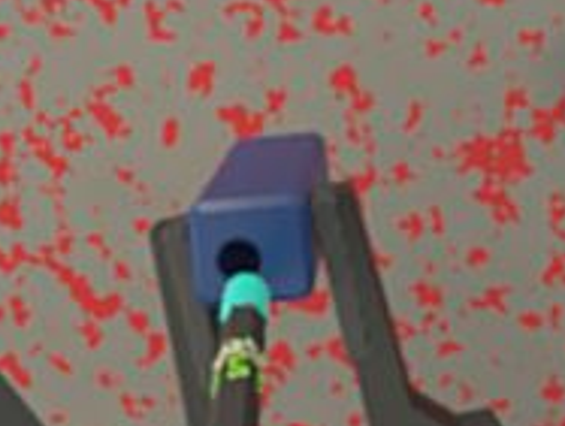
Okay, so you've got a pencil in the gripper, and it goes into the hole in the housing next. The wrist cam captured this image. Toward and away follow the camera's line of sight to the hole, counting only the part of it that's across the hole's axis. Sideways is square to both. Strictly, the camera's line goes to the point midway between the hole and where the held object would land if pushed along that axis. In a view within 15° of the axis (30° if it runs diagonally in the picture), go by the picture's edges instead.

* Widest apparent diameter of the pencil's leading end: 32 px
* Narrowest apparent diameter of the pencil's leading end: 29 px
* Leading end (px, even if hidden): (247, 292)

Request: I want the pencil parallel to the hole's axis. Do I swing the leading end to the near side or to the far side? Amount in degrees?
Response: 6° to the far side

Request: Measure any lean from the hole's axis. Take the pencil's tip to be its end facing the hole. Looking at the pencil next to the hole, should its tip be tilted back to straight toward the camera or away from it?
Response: Its tip should be tilted back away from the camera.

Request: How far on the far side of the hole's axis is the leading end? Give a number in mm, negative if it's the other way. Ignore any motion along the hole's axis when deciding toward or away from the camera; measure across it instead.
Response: 1.8
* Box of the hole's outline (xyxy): [217, 240, 261, 283]
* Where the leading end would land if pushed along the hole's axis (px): (253, 278)
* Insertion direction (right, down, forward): [0.13, -0.12, 0.98]

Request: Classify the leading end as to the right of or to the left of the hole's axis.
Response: Right
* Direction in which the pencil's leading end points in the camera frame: [0.07, -0.26, 0.96]
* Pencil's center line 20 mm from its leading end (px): (242, 343)
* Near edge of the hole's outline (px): (247, 241)
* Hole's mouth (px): (239, 262)

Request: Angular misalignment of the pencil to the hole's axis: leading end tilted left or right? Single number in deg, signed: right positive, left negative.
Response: -6

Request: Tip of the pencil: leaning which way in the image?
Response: Left
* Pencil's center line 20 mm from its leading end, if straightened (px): (234, 327)
